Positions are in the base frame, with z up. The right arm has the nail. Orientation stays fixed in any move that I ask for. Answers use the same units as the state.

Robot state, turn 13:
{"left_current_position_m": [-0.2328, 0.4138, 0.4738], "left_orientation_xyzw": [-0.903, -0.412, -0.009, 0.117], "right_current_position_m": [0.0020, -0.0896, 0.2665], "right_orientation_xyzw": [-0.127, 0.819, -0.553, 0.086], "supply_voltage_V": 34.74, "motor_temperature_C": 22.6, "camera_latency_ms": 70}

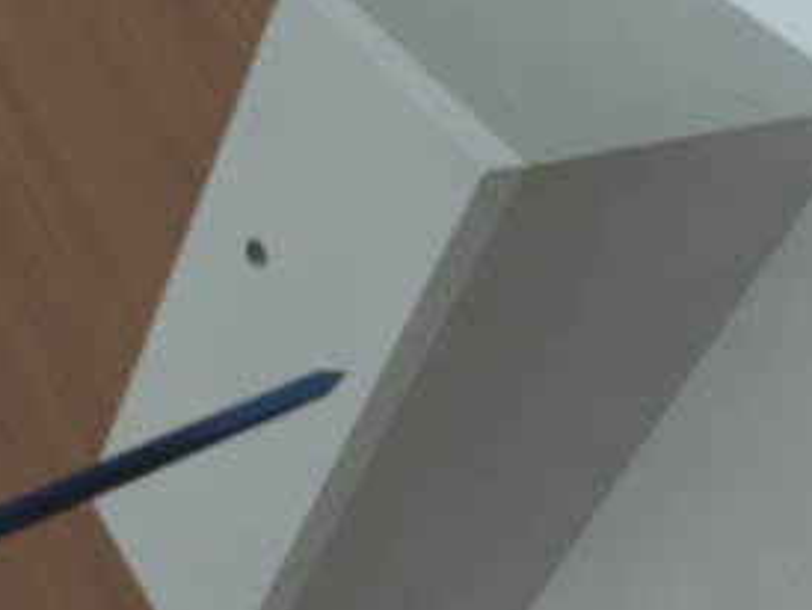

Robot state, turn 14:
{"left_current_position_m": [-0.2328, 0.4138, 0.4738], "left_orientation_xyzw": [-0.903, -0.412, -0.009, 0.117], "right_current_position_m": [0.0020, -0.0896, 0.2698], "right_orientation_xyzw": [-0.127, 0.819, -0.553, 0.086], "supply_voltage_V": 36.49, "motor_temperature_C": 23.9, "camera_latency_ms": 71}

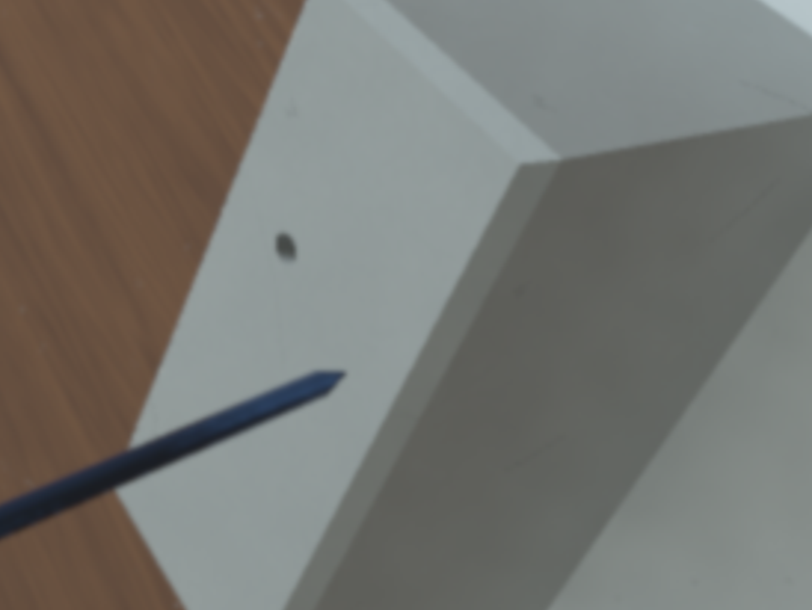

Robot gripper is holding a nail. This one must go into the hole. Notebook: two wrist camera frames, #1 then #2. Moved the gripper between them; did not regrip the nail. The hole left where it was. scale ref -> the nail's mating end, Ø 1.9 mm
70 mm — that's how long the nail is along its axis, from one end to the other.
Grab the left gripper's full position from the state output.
[-0.2328, 0.4138, 0.4738]
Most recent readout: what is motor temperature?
23.9 C
